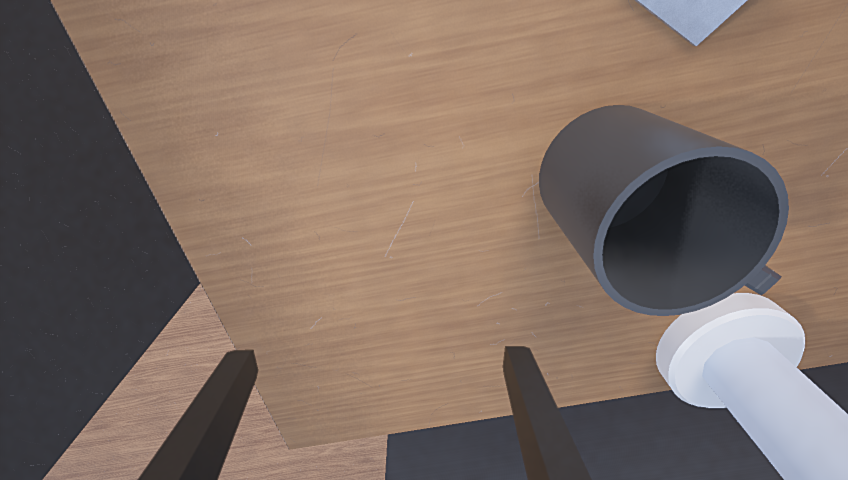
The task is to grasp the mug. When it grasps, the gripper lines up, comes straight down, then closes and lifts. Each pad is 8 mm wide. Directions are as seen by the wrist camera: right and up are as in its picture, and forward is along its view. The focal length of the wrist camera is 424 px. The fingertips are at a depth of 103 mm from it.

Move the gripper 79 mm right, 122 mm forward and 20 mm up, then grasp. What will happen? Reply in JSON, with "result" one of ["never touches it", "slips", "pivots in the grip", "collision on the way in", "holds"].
{"result": "collision on the way in"}

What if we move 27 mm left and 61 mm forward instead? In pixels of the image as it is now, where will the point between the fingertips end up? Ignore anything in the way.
(326, 314)

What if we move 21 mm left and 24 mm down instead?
(292, 455)

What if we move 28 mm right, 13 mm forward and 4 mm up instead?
(488, 330)

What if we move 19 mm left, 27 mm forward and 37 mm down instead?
(328, 454)

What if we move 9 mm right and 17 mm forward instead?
(418, 341)

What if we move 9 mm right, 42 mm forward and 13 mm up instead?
(421, 286)

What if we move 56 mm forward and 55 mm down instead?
(395, 462)

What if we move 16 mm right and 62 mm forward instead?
(437, 313)
